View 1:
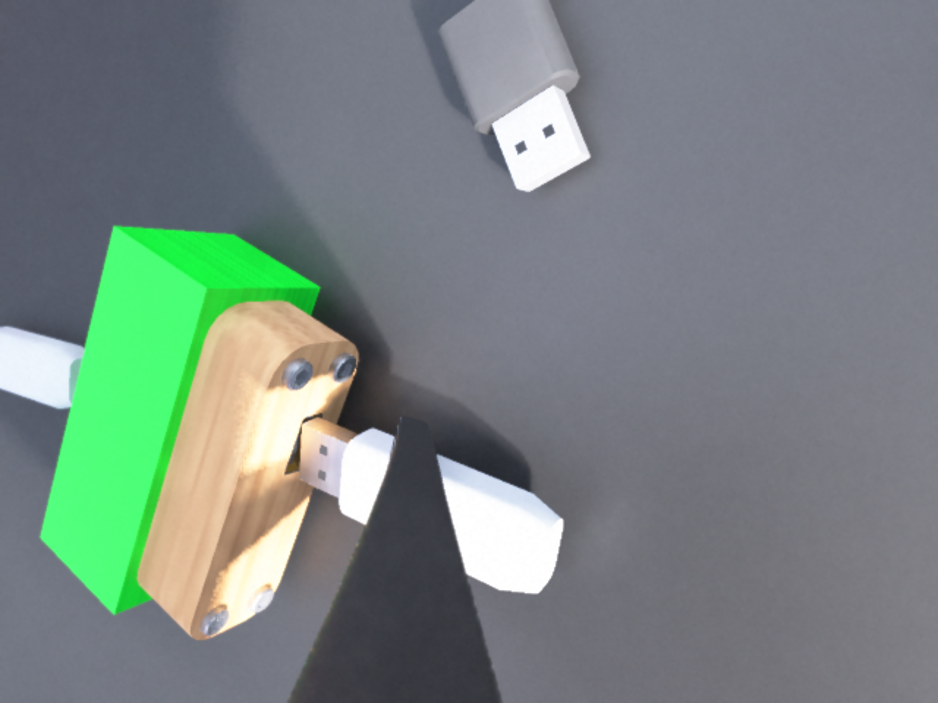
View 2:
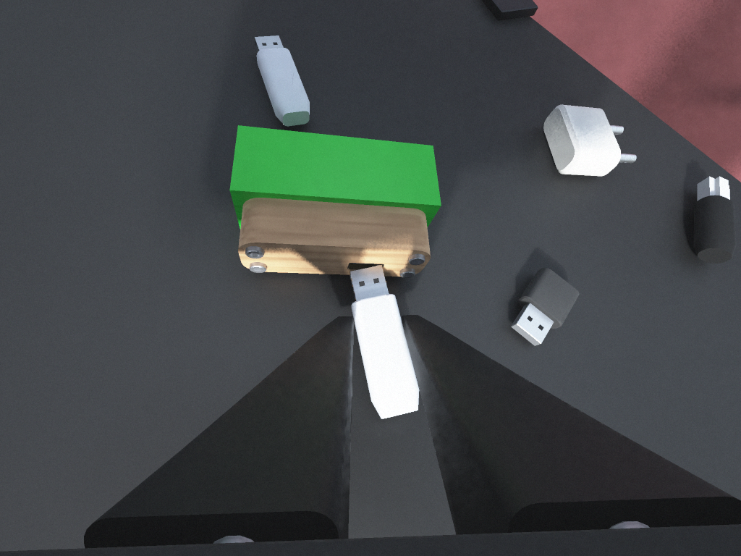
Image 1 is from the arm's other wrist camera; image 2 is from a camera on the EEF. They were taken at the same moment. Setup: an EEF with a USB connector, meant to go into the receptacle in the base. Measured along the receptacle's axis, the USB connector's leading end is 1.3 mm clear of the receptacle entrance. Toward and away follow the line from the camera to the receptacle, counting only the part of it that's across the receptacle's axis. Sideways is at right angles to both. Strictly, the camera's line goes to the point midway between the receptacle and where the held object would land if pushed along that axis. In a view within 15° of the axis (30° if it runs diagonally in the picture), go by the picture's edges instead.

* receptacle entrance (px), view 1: [303, 444]
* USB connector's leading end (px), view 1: [307, 448]
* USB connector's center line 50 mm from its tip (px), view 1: [543, 553]
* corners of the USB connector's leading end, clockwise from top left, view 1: [301, 423], [317, 416], [314, 470], [298, 479]
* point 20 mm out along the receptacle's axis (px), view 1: [379, 501]
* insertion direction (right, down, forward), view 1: [-0.78, -0.46, 0.42]
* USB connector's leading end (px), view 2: [365, 269]
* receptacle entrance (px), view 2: [365, 266]
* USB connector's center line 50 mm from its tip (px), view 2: [398, 410]
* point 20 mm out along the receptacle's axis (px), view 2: [367, 318]
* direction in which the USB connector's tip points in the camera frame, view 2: [-0.22, -0.92, 0.31]
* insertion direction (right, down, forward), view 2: [-0.04, -0.92, 0.39]
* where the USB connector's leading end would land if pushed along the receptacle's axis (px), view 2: [365, 266]
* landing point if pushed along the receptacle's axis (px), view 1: [303, 444]
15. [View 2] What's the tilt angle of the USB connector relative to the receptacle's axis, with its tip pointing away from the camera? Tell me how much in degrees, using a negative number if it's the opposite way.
-4.1
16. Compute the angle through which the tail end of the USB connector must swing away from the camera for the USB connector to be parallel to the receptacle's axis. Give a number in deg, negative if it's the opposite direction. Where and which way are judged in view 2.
-4.1
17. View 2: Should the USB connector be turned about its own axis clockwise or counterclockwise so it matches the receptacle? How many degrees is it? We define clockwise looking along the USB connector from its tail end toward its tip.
clockwise, 9.5°
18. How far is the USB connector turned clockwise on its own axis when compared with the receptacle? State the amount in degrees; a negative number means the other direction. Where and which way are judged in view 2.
-9.5
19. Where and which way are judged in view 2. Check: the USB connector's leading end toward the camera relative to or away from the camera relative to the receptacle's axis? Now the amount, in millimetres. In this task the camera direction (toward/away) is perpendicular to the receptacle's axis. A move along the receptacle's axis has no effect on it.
0 mm
